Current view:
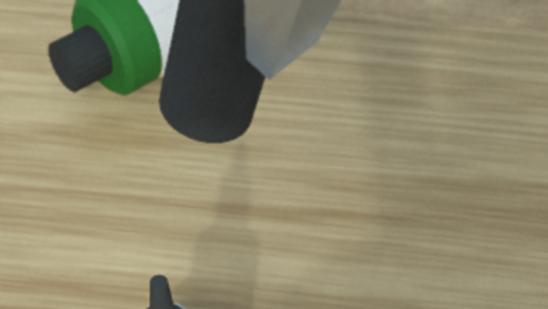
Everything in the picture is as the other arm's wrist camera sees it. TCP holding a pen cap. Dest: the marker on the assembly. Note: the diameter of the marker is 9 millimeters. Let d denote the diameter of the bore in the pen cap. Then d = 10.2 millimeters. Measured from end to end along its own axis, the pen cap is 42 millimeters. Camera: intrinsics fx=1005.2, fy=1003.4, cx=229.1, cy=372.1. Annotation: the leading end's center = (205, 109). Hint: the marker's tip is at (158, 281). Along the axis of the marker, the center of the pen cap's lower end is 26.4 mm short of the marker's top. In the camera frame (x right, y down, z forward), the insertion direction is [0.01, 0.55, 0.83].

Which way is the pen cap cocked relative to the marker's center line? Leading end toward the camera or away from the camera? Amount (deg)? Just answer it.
Away, 4°
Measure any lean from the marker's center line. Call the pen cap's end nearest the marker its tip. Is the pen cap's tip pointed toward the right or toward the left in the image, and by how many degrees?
Toward the left, 12°
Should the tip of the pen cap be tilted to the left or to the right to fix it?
The tip should be tilted to the right.
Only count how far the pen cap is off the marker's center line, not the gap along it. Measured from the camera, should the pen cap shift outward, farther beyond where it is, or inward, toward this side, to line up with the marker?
Inward
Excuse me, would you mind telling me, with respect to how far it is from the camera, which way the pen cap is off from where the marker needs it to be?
Too far from the camera
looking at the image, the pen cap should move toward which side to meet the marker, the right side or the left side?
the left side
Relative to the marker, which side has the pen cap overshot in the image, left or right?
Right
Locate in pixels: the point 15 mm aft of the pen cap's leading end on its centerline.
(229, 16)
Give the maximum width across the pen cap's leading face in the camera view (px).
95 px
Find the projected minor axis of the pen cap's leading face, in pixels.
68 px
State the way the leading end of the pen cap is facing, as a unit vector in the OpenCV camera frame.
[-0.20, 0.50, 0.84]
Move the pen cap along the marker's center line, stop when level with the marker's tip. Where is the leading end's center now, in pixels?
(210, 244)
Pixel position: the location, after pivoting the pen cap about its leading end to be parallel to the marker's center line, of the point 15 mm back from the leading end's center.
(201, 9)
